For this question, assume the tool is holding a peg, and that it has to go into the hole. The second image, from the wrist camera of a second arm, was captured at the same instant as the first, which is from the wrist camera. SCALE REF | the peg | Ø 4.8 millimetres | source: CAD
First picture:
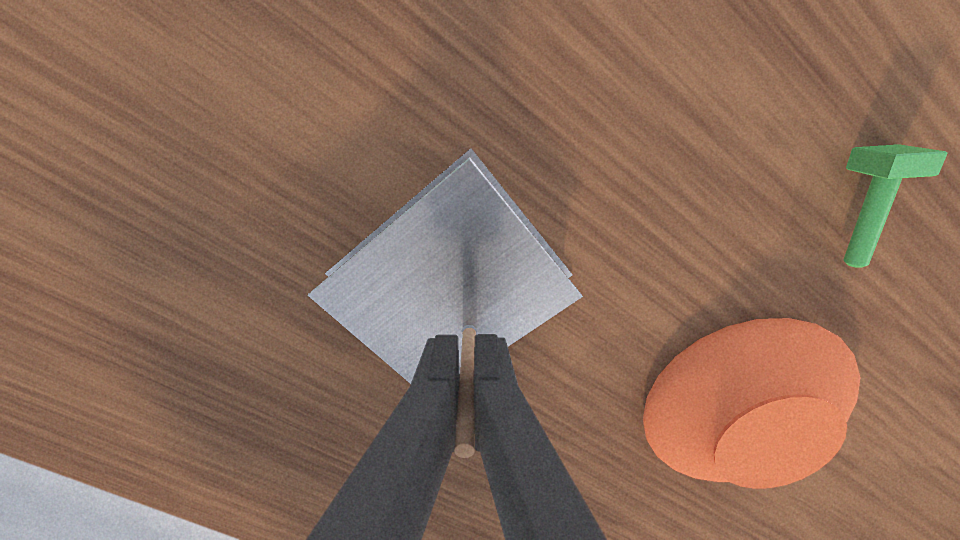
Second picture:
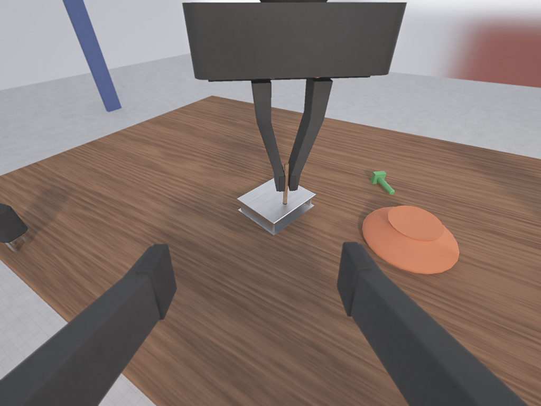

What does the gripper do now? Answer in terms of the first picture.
It's lined up and straight, so push it straight in.
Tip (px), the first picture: [469, 333]
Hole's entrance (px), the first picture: [469, 331]
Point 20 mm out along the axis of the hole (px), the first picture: [467, 367]
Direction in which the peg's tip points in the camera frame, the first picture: [-0.02, -0.43, 0.90]
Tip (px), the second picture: [285, 202]
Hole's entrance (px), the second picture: [284, 203]
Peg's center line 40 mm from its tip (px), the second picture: [286, 172]
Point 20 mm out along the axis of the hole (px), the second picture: [285, 189]
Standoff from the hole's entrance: 1 mm
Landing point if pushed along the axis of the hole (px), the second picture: [284, 203]
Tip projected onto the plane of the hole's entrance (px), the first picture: [469, 331]
